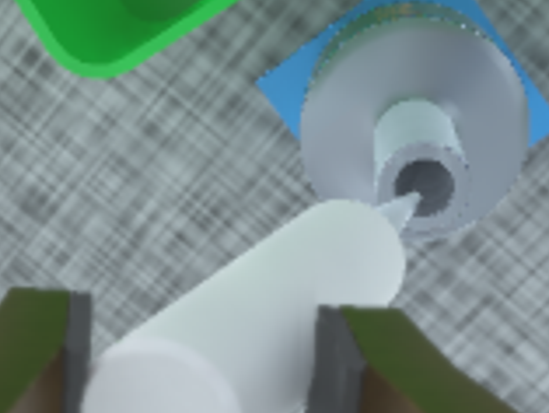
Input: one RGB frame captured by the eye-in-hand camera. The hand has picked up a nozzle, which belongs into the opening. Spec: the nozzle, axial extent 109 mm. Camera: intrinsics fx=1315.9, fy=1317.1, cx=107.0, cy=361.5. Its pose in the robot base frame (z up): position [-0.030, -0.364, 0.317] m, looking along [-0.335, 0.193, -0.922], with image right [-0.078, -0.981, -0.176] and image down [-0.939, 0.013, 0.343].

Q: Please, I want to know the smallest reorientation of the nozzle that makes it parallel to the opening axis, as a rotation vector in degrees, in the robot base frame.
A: [15, -2, 0]

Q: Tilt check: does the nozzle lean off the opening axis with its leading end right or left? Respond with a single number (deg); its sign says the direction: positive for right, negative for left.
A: 15

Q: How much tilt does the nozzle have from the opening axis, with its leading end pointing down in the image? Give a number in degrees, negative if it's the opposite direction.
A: 1

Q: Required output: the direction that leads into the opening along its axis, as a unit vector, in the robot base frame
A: [0.00, 0.00, -1.00]
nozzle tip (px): [414, 197]
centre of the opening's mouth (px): [424, 188]
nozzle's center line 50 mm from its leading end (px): [330, 271]
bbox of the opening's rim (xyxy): [393, 158, 454, 217]
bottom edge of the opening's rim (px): [421, 217]
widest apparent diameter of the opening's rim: 62 px
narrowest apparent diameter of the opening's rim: 58 px
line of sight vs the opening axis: 13°
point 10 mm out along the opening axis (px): [426, 201]
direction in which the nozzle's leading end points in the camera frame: [0.42, -0.30, 0.86]
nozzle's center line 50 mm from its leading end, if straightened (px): [430, 286]
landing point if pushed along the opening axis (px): [412, 185]
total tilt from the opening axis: 15°
